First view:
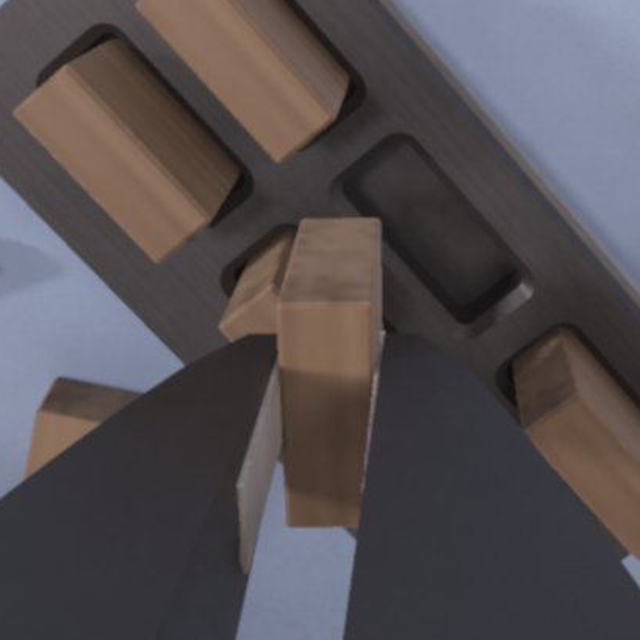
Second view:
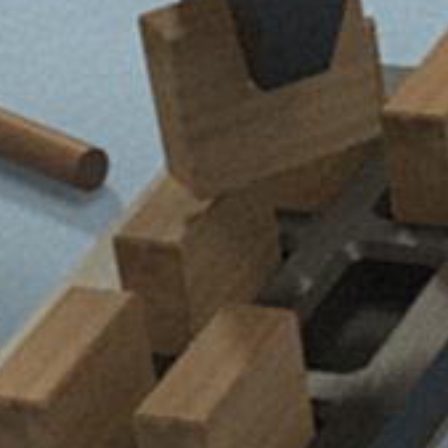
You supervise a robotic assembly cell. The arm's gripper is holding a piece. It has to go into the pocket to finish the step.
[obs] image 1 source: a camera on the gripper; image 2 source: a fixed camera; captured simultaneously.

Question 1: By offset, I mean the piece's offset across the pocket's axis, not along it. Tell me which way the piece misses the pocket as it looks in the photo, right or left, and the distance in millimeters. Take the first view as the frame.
Left, 13.2 millimeters

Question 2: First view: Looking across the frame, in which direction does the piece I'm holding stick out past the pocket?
To the left.

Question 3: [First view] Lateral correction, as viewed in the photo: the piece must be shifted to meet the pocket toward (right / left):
Right

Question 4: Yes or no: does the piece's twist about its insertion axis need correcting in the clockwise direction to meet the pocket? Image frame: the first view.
No

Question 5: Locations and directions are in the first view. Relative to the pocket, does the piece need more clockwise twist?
No.

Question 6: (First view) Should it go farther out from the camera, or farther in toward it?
Farther in toward the camera, 4.7 mm.
